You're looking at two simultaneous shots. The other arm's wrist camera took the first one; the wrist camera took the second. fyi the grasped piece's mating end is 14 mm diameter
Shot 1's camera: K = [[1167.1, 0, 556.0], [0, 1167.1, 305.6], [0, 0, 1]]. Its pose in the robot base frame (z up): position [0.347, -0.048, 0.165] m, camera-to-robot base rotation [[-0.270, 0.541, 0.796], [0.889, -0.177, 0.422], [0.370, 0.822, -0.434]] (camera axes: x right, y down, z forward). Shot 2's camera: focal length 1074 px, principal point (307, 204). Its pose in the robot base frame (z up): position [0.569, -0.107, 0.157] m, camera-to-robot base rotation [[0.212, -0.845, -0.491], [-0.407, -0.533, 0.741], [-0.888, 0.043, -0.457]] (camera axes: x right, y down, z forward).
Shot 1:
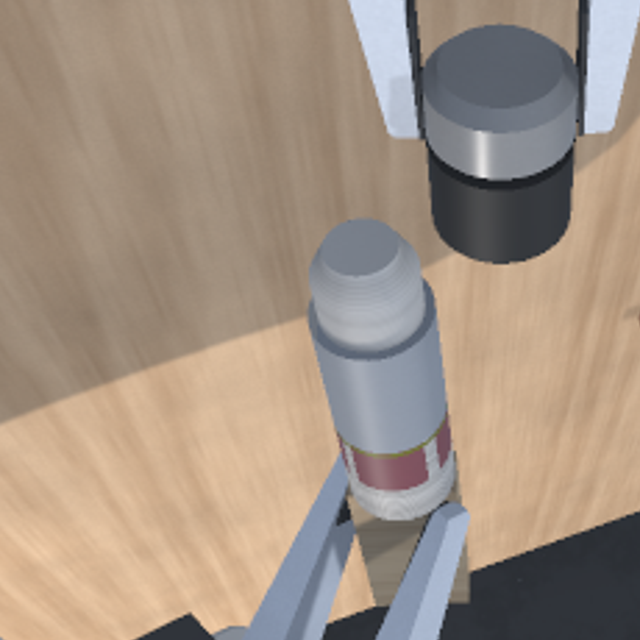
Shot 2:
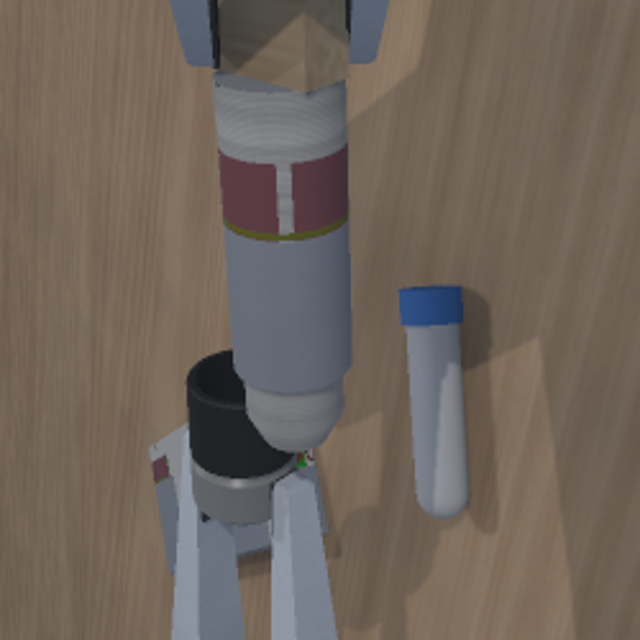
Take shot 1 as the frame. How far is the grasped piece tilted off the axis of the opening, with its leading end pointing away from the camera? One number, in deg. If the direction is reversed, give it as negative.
+1.4

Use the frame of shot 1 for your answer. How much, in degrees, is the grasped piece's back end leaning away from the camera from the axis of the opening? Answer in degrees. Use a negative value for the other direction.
-1.4

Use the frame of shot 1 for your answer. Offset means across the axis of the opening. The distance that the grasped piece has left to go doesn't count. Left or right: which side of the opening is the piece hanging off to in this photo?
left

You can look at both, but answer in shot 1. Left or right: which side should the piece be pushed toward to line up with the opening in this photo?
right

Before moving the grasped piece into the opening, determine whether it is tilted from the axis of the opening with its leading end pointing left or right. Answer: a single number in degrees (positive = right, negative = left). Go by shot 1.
-1.2

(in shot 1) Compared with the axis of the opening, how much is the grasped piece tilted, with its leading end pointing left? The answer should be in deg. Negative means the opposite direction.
+1.2

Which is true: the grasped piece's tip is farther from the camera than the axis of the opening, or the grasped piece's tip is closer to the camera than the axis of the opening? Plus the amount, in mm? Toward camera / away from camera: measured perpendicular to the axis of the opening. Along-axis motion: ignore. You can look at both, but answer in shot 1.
closer, 3.6 mm
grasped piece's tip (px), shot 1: (360, 246)
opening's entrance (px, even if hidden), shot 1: (501, 212)
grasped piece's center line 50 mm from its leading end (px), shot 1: (399, 460)
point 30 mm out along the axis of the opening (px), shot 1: (502, 350)
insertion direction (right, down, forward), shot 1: [0.03, -0.61, -0.79]
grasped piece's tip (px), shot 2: (296, 432)
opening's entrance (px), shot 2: (241, 375)
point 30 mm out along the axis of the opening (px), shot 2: (235, 202)
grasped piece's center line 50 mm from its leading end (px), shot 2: (280, 103)
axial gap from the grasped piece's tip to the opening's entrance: 0.3 mm
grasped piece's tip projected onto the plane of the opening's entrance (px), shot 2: (296, 434)
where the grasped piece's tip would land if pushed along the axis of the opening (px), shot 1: (359, 245)

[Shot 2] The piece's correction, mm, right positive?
-8.2 mm
